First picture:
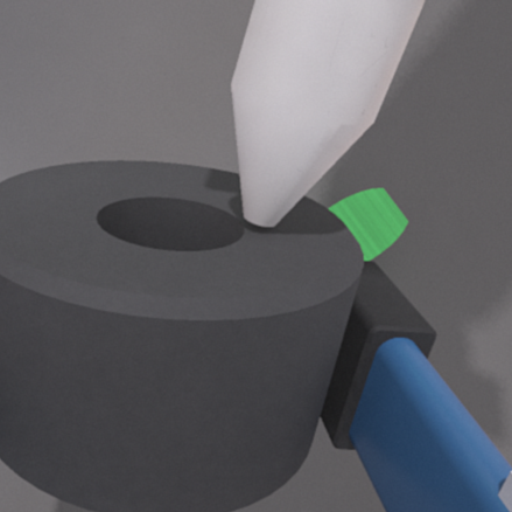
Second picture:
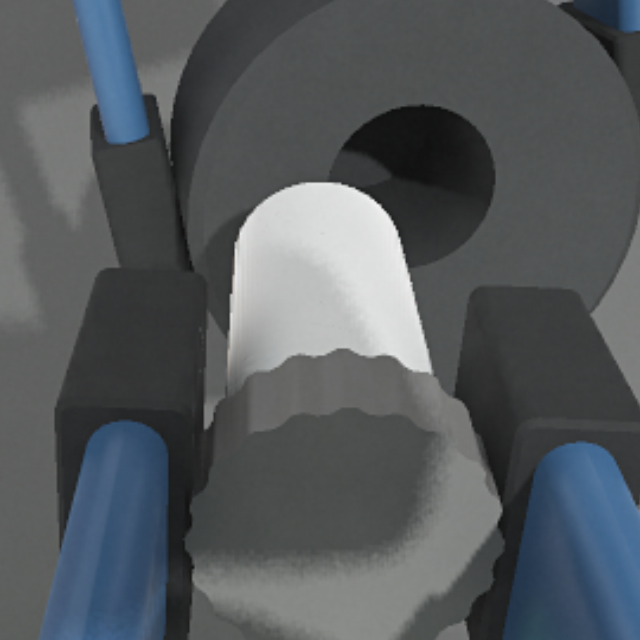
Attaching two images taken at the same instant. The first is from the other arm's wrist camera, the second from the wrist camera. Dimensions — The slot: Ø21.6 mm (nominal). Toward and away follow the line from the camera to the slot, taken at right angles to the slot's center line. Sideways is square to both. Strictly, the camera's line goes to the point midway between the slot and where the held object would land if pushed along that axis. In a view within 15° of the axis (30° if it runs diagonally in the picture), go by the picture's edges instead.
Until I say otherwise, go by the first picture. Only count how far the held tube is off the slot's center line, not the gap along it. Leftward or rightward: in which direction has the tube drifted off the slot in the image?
Rightward

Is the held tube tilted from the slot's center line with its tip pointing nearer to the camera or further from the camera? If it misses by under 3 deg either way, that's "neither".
neither
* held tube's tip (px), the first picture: (259, 219)
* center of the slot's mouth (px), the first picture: (169, 221)
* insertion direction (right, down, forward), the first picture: [-0.05, 0.88, 0.47]
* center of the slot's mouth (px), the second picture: (411, 189)
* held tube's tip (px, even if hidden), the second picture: (312, 206)
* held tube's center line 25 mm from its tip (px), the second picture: (320, 293)
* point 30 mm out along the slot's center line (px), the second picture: (483, 291)
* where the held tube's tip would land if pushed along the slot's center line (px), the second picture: (310, 202)
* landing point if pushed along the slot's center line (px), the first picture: (257, 229)

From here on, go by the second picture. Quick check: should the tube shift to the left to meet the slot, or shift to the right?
It should shift to the right.

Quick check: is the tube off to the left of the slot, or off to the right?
It's off to the left.

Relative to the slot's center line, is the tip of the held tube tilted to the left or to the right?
right

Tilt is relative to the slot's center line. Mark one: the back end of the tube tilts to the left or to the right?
left
